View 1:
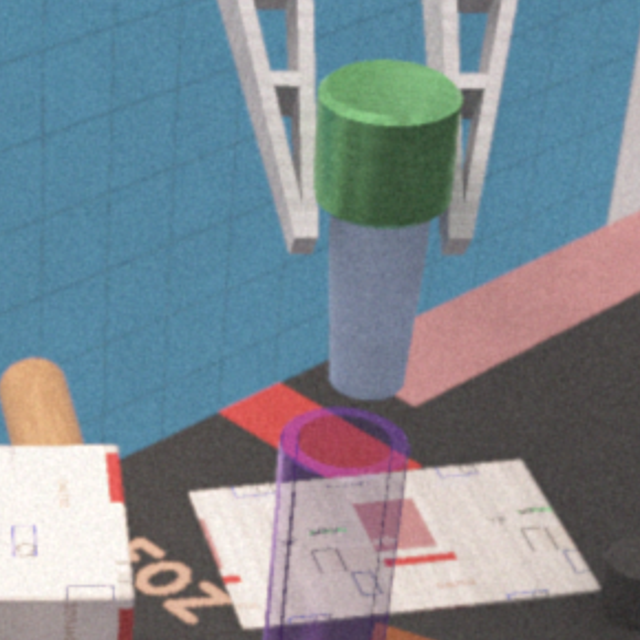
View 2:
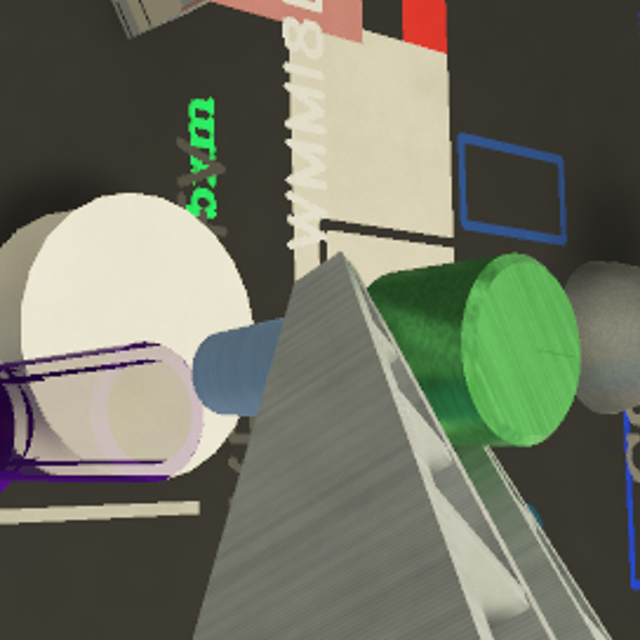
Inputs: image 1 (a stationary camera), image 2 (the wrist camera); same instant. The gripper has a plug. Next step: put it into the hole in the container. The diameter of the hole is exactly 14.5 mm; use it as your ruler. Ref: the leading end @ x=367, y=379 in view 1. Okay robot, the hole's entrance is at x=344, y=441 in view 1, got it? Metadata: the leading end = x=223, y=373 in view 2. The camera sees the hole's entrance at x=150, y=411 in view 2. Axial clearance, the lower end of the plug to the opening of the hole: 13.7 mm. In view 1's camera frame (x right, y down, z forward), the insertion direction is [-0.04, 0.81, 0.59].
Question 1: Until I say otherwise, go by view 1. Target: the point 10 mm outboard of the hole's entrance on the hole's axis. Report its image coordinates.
x=350, y=384

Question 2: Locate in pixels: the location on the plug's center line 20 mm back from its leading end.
x=376, y=258

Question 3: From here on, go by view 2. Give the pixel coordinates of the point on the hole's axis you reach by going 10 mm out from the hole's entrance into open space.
x=196, y=408

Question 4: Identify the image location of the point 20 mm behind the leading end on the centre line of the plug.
x=337, y=364

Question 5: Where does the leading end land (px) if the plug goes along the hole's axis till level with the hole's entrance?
x=159, y=380

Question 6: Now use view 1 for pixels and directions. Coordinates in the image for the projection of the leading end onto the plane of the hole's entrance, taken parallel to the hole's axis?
x=358, y=457

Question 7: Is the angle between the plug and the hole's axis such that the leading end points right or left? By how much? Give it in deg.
1 deg right

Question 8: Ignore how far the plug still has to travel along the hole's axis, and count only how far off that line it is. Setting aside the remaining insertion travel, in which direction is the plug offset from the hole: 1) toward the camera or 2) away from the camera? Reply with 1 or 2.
1

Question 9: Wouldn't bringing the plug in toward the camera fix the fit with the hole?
No

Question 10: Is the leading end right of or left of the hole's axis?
right

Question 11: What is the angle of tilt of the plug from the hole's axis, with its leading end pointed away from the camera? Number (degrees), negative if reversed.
0

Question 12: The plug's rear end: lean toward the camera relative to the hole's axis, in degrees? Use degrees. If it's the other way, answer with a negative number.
0

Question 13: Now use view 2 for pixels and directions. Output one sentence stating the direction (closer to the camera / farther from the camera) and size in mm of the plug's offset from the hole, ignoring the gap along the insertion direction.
The plug is 2.1 mm farther from the camera.

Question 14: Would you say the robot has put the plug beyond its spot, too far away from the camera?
Yes

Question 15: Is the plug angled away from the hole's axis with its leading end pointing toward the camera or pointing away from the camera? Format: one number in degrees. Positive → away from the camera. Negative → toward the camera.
-1

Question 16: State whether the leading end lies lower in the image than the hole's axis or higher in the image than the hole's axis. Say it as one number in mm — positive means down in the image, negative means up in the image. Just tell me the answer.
-4.2

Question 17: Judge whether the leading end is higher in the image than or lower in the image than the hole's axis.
higher
